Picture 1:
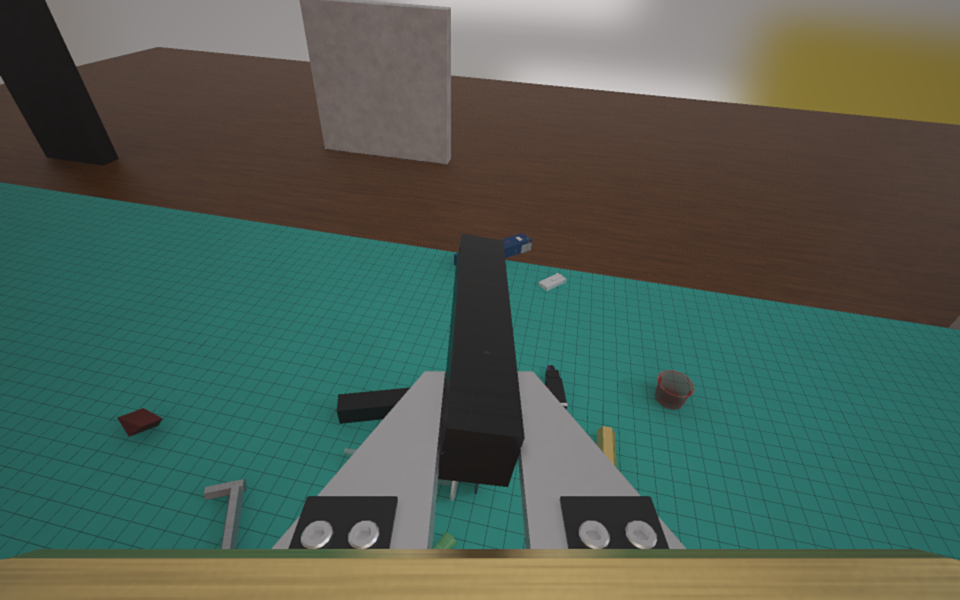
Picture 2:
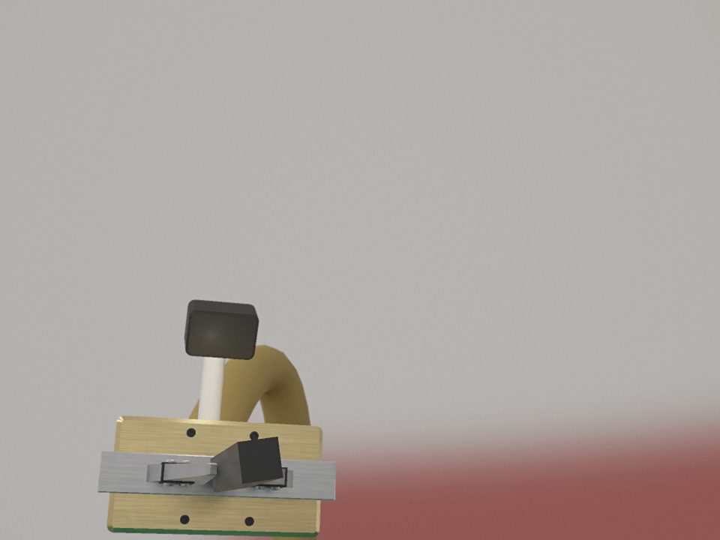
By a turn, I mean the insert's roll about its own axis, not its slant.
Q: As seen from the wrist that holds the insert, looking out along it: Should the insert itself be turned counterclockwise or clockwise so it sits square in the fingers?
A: counterclockwise
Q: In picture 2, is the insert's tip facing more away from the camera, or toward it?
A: toward
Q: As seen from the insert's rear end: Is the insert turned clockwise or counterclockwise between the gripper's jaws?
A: clockwise
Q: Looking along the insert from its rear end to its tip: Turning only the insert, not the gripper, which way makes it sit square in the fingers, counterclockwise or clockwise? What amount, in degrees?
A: counterclockwise, 10 deg
